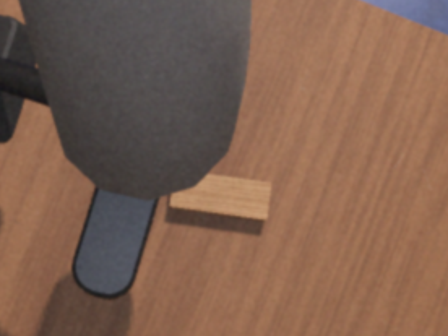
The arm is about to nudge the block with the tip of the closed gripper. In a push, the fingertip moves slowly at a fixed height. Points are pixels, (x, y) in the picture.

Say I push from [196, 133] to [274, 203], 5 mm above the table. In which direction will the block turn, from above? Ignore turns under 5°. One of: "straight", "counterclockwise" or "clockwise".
clockwise
